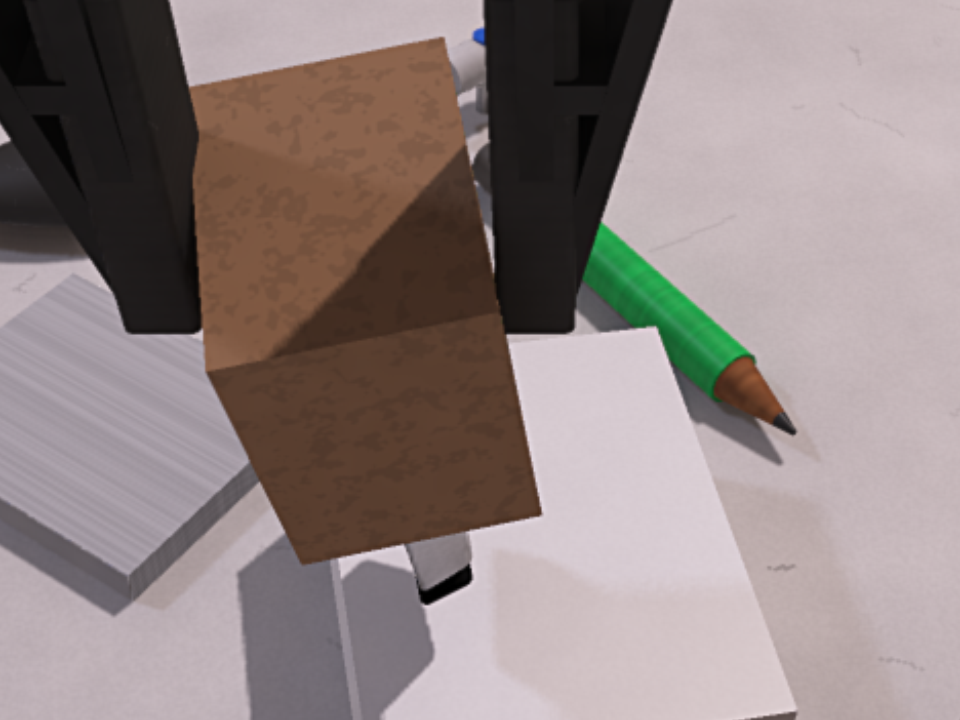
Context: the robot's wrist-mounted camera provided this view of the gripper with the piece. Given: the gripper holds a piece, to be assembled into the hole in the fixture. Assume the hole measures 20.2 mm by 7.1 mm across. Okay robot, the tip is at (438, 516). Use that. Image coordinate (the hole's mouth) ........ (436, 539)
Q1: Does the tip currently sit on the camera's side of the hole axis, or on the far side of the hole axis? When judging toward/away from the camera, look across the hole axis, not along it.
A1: Camera's side

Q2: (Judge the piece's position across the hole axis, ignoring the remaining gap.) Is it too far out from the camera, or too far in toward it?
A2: Too far in toward the camera, 6 mm.
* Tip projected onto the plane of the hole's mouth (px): (438, 576)
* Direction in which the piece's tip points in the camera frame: [0.09, 0.56, 0.82]
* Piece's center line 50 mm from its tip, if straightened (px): (435, 194)

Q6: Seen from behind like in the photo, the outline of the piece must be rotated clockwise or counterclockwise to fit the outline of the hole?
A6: counterclockwise
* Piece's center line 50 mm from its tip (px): (356, 264)

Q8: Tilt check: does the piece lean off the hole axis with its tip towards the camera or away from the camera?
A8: Away

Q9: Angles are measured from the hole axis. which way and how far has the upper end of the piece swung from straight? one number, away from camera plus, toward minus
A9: -10°

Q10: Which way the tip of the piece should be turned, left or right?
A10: It should be turned to the left.

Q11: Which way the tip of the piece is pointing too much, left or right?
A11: It points too much to the right.
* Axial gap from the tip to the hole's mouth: 12 mm
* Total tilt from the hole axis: 13 deg
